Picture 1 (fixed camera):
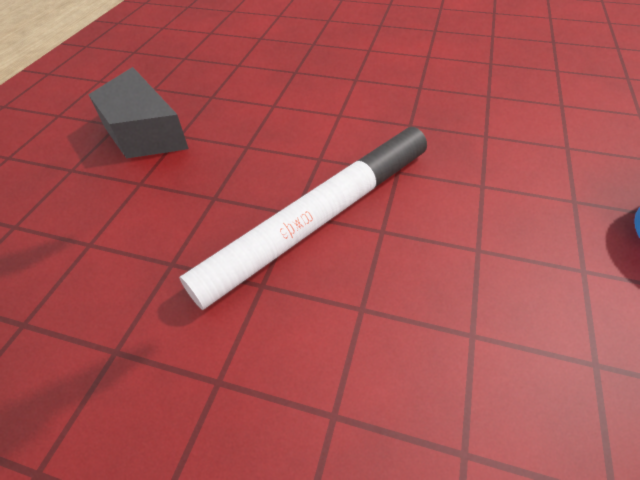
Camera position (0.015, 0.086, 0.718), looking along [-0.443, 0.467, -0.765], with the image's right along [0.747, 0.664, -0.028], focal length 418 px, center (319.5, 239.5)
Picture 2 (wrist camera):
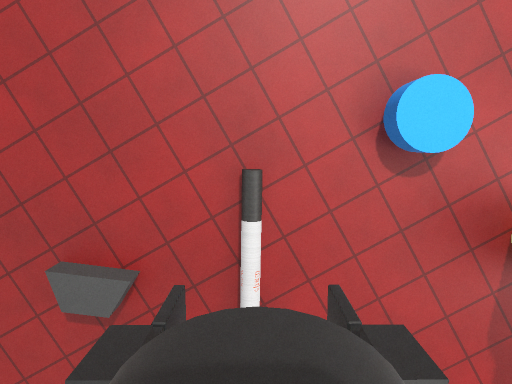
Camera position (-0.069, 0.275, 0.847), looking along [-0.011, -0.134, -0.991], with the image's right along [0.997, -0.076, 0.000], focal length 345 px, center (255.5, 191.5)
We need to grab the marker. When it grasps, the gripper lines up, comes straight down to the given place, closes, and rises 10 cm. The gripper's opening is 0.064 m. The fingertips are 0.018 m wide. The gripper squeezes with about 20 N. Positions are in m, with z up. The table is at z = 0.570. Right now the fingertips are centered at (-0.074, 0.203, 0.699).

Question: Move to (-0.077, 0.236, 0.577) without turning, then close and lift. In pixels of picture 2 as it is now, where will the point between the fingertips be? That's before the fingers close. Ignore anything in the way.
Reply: (250, 196)

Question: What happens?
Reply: It's held firmly, and lifts cleanly.
